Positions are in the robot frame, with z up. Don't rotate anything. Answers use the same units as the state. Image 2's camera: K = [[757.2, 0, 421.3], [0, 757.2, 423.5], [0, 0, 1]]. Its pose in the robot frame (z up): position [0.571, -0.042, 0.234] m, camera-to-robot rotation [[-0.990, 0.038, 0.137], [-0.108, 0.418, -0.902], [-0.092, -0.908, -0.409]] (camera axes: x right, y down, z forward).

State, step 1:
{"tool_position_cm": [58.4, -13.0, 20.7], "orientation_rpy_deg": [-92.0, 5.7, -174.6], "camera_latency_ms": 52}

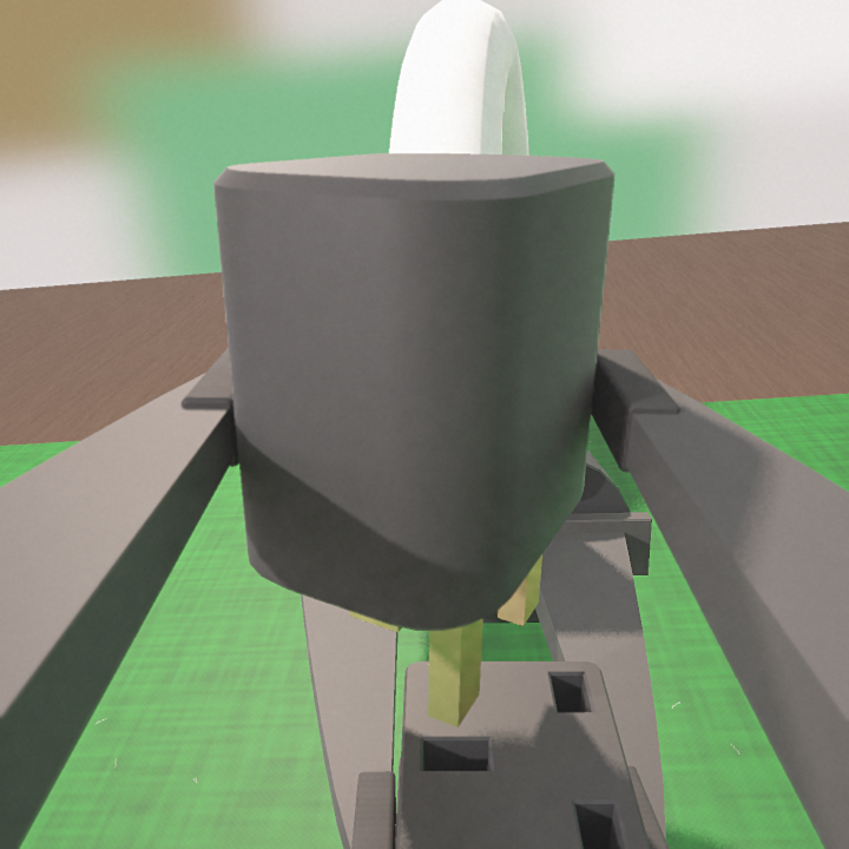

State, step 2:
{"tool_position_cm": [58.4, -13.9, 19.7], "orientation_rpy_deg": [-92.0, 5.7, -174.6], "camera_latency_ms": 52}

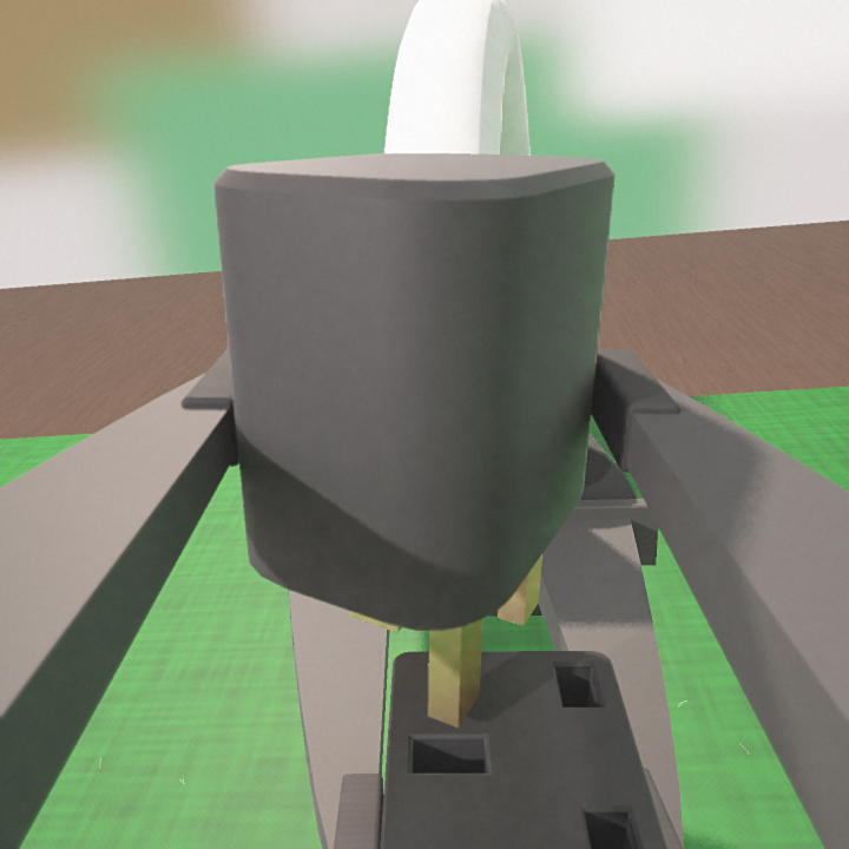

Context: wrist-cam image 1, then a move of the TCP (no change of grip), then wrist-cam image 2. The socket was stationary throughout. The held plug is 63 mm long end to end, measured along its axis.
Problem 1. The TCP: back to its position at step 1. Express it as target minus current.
[0.0, 0.9, 1.0]
